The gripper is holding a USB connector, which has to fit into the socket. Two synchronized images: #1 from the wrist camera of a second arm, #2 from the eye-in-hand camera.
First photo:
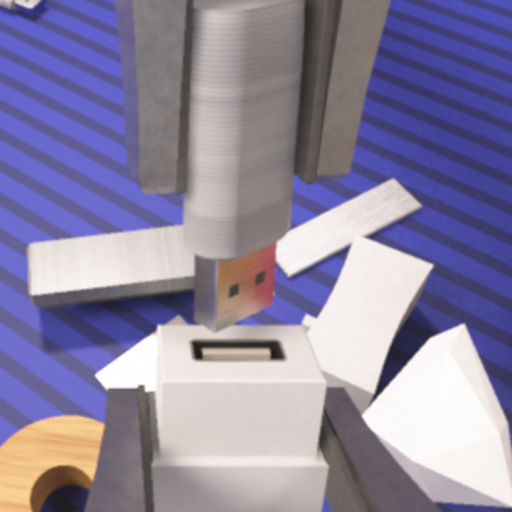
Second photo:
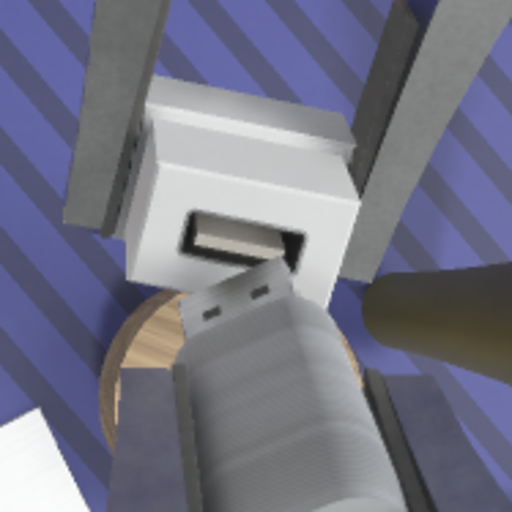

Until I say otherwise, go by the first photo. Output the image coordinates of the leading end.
(233, 312)
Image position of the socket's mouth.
(237, 350)
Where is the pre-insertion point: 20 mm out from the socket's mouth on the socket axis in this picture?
(248, 220)
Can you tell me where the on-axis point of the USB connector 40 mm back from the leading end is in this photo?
(245, 29)
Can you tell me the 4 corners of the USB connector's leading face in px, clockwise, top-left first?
(192, 321), (250, 293), (273, 304), (215, 334)
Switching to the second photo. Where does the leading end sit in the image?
(237, 293)
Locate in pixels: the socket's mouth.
(242, 243)
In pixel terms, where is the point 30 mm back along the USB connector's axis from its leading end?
(284, 460)
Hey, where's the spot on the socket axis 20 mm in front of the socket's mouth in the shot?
(262, 339)
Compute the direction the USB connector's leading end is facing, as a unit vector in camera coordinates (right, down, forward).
[-0.02, -0.36, 0.93]
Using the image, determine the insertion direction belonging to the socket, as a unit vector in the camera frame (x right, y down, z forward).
[0.02, -0.37, 0.93]
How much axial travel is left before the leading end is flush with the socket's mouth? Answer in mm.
3.7 mm
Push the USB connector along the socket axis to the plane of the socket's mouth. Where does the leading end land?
(234, 277)
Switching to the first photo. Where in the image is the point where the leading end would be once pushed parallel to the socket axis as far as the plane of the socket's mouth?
(232, 334)
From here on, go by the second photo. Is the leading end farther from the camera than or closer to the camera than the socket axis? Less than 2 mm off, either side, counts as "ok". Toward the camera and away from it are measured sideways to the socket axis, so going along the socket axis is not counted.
Farther
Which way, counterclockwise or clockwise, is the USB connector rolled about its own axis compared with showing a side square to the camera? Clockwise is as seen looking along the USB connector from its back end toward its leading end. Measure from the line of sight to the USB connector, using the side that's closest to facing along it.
Counterclockwise
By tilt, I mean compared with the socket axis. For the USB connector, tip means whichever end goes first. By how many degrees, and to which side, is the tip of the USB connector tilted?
2° to the left
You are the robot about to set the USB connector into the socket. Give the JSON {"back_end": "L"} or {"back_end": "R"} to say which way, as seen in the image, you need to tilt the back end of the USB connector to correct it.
{"back_end": "L"}
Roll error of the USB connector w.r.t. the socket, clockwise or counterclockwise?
Counterclockwise
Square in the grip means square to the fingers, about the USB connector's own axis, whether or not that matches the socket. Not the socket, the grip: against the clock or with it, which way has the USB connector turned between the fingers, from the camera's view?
against
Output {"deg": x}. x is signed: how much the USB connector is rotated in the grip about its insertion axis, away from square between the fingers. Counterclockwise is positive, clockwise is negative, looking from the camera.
{"deg": 28}
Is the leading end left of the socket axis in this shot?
Yes
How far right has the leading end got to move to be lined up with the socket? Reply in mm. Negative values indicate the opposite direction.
1.6
